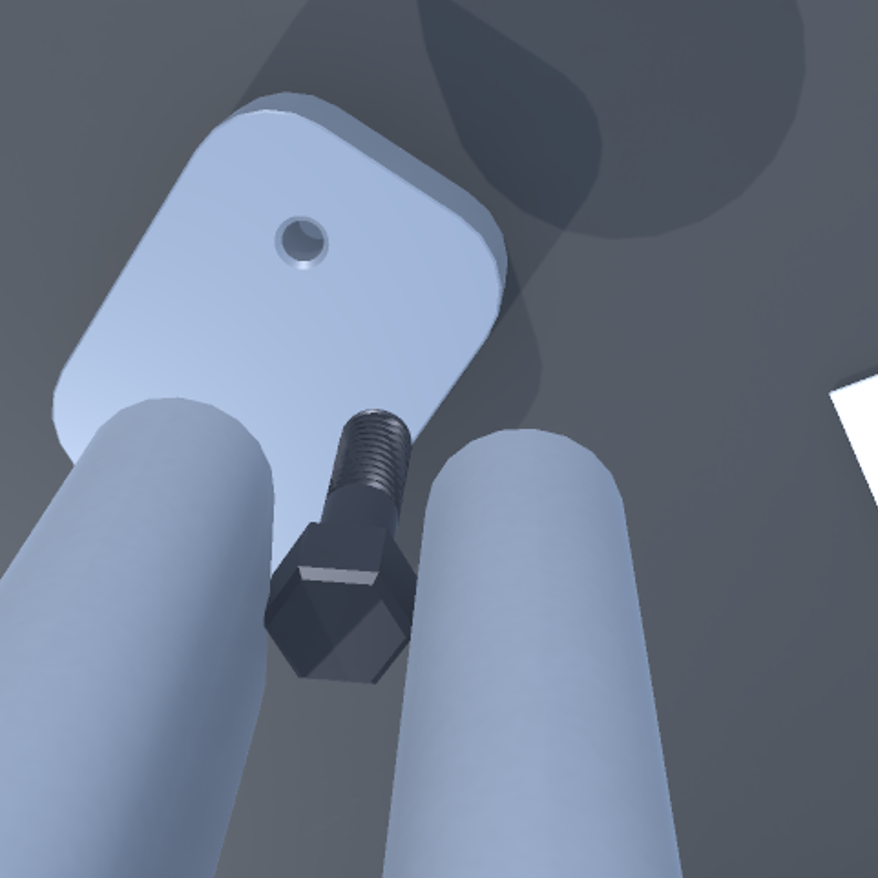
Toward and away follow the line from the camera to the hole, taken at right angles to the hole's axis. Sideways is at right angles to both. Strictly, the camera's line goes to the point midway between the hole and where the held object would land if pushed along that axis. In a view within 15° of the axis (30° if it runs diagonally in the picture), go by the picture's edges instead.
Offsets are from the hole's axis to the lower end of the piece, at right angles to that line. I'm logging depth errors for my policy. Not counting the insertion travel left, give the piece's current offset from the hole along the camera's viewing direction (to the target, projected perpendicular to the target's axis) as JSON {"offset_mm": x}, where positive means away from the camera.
{"offset_mm": -18.6}

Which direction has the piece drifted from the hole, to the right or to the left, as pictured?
It has drifted to the right.

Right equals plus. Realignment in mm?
-14.2 mm

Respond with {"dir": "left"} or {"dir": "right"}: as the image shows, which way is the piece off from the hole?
{"dir": "right"}

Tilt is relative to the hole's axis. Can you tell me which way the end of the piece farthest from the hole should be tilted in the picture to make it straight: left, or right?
Left

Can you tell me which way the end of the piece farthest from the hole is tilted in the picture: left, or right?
Right

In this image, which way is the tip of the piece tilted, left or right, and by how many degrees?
Left, 5.6 degrees

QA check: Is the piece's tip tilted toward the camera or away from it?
The tip is tilted 6.4° toward the camera.

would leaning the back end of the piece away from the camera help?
no
